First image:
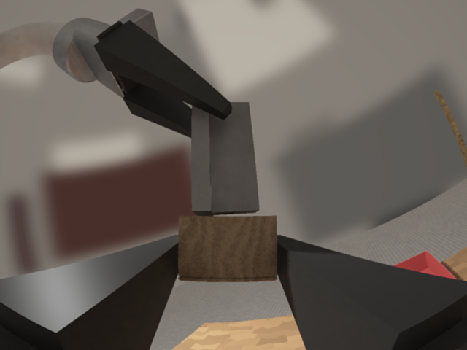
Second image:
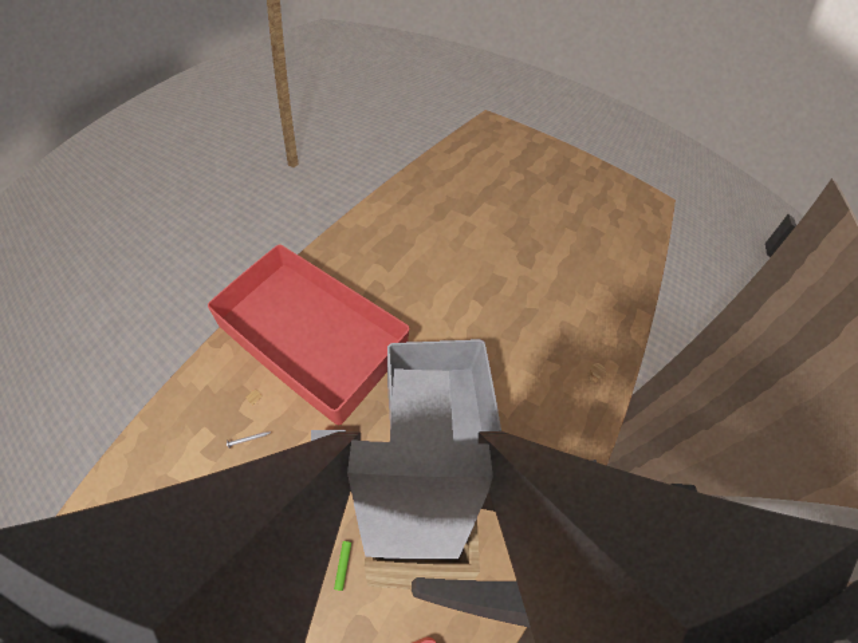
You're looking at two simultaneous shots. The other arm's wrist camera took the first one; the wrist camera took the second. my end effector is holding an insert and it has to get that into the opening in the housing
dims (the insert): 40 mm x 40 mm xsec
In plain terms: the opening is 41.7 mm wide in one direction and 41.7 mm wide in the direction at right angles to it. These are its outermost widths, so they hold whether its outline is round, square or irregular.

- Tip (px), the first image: (226, 213)
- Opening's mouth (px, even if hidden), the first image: (227, 219)
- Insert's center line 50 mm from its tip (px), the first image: (223, 142)
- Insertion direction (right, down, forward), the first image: [0.00, 0.97, -0.26]
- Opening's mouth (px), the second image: (423, 521)
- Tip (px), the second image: (412, 517)
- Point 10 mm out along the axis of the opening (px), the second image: (425, 511)
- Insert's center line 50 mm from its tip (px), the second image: (417, 464)
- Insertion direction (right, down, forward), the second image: [-0.06, 0.80, 0.59]
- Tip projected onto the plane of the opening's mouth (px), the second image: (412, 521)
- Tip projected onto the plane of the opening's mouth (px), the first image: (226, 219)

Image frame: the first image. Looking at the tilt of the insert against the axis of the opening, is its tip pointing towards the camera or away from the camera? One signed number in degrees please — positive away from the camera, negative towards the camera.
-0.4

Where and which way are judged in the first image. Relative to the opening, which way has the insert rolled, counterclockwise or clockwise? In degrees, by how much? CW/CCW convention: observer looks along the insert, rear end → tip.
Counterclockwise, 1.8 deg

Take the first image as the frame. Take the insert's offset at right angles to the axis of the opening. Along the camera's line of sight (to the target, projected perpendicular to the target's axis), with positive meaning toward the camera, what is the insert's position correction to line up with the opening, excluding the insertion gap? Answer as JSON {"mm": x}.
{"mm": 5}

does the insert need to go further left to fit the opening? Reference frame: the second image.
no

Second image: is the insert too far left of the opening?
yes
